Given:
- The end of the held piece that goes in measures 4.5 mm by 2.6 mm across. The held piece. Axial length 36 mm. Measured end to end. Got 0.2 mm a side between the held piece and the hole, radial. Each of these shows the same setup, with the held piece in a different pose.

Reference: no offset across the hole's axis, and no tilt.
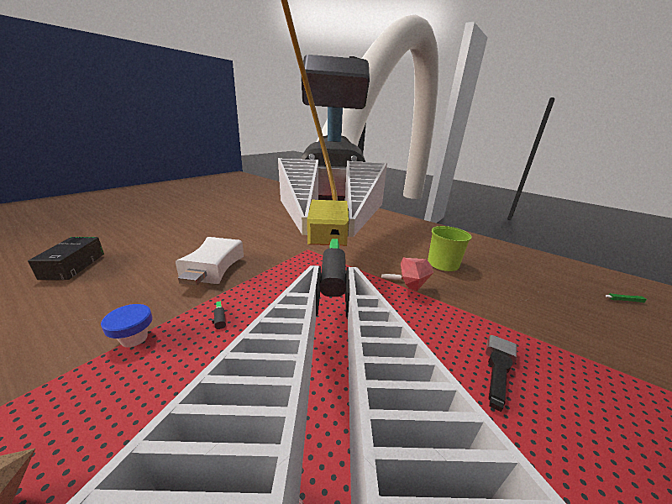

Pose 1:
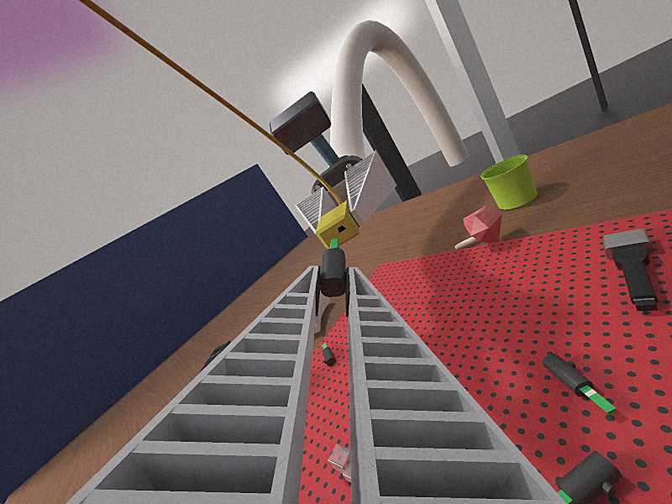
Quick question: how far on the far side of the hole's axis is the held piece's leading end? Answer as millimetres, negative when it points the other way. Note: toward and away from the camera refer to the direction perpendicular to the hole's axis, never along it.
-2.6
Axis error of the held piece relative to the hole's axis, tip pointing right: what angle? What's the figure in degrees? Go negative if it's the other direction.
-4
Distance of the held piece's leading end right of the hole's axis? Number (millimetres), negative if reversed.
-2.4

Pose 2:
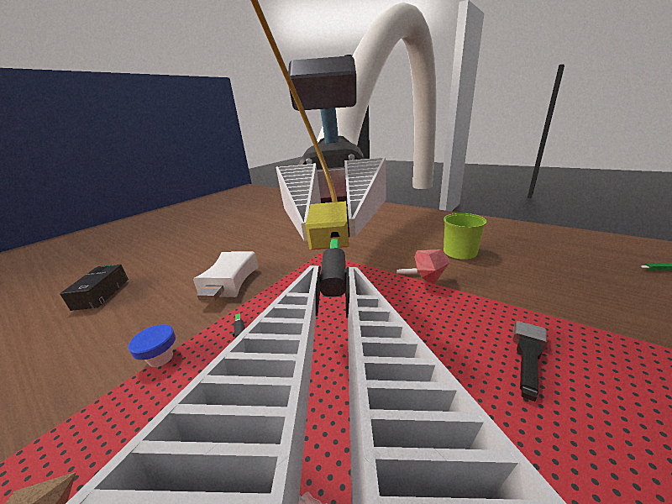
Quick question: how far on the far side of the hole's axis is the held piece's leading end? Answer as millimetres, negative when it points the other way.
-0.1
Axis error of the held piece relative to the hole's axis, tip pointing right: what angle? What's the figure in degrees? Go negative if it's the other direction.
0
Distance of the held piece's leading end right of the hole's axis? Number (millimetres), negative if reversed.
0.0

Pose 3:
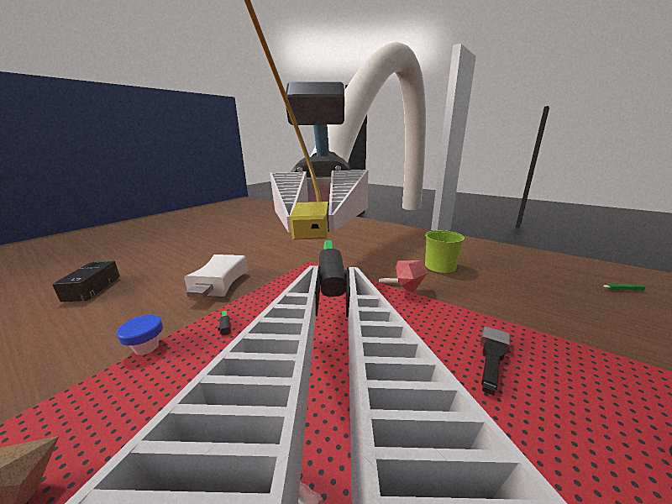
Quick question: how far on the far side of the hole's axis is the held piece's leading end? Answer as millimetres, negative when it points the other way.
-4.5
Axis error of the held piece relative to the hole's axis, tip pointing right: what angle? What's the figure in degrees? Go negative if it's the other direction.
-6
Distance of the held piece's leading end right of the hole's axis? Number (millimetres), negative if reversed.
8.4

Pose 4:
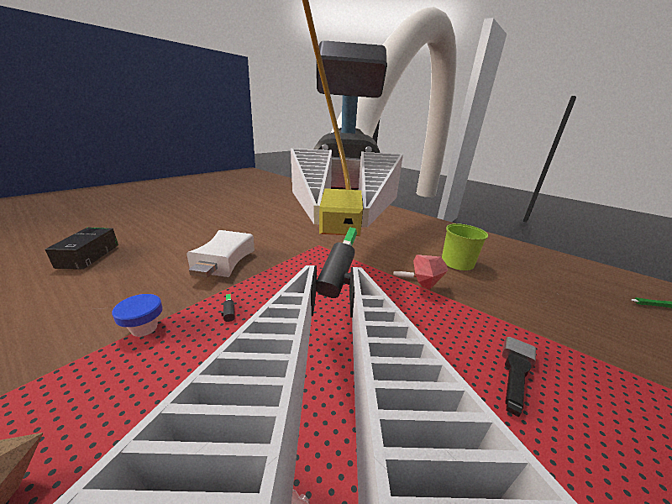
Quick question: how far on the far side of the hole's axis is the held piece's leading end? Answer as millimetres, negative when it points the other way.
0.3
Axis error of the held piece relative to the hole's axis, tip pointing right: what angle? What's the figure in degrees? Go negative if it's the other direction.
15
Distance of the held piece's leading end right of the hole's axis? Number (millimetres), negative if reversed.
2.2

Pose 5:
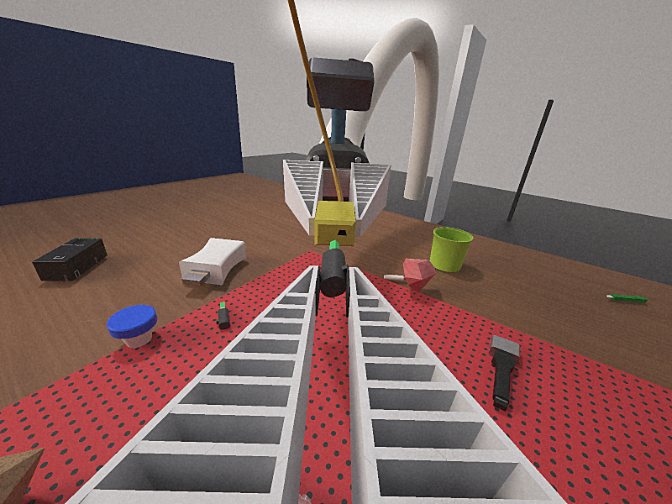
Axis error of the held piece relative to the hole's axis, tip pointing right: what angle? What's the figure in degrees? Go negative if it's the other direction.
-1
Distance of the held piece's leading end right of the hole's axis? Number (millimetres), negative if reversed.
-4.1

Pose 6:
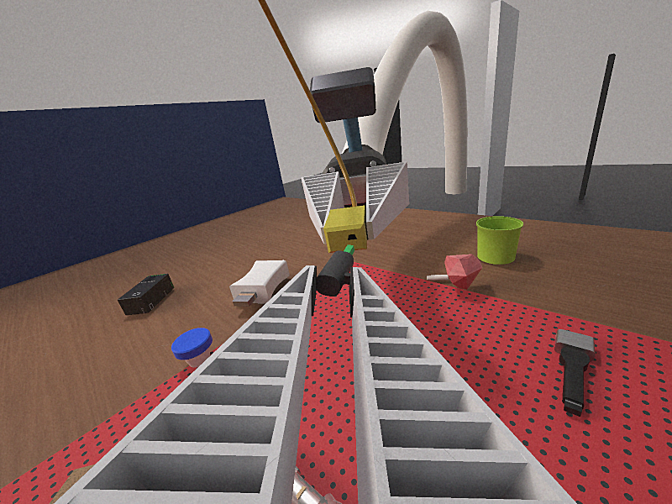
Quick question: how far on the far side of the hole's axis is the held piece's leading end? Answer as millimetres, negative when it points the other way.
0.0
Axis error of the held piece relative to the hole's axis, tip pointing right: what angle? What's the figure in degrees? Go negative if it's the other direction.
10
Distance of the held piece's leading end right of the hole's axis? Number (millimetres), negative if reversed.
0.0

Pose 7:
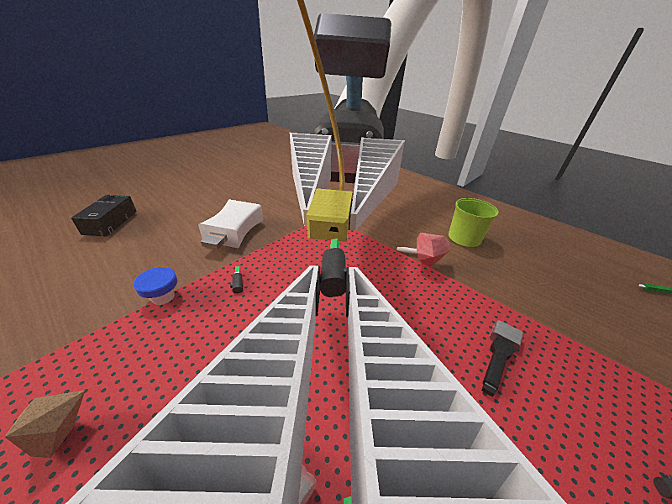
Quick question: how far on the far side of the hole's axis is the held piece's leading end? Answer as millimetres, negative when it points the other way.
-0.7
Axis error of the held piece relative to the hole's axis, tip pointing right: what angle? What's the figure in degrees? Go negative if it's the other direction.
-4
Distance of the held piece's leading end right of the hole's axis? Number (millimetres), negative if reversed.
1.6
